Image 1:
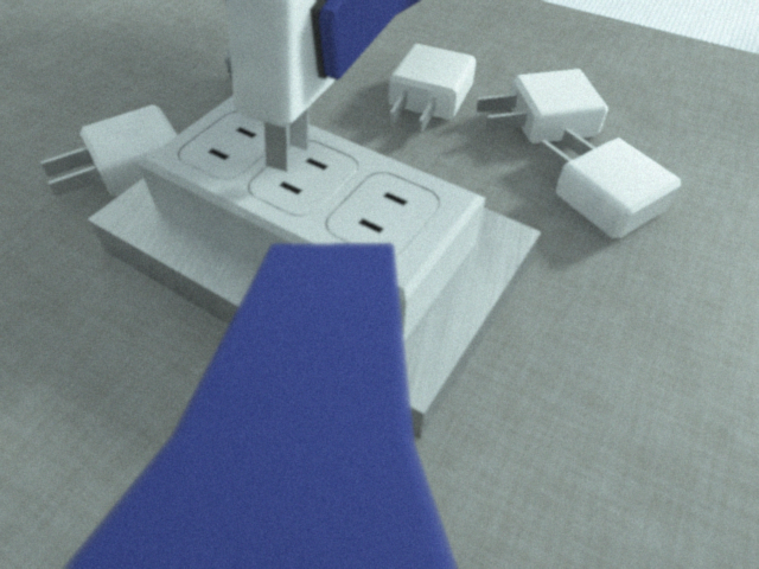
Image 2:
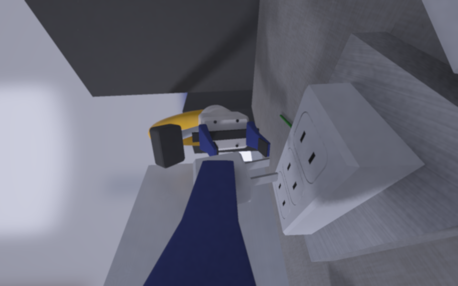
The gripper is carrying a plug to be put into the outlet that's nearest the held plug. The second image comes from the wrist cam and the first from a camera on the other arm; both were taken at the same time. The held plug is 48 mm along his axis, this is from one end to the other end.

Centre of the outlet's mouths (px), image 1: x=304, y=175
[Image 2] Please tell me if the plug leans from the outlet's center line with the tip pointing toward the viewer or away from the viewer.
Away
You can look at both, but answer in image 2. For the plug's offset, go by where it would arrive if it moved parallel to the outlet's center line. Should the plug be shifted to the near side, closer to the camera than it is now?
Yes
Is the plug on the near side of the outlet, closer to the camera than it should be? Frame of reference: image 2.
No
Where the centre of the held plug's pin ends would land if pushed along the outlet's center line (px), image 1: x=292, y=184
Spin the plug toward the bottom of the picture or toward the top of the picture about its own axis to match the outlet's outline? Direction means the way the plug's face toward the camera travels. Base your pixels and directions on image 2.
Down
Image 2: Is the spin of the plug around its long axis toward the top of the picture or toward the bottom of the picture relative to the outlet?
Up
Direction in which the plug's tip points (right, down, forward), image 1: [-0.10, 0.72, 0.68]
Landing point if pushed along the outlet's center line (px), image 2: x=289, y=168
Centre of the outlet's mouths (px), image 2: x=291, y=175
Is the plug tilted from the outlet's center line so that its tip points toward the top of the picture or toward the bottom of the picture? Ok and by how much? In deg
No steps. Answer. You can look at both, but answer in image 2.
Up, 8 degrees
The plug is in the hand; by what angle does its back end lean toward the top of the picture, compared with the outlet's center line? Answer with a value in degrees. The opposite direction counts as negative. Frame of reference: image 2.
-8
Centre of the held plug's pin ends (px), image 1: x=288, y=157
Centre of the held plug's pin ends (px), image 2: x=273, y=168
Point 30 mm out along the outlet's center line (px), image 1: x=292, y=85
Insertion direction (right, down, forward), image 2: [1.00, -0.04, -0.01]
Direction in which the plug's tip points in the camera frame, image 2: [0.98, -0.17, 0.10]
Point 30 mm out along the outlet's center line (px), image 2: x=241, y=177
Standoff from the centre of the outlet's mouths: 10.0 mm
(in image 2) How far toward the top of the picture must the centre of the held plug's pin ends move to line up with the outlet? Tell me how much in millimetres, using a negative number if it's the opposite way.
-4.6
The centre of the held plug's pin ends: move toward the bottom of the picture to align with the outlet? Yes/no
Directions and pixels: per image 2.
Yes
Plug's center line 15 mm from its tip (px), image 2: x=249, y=173
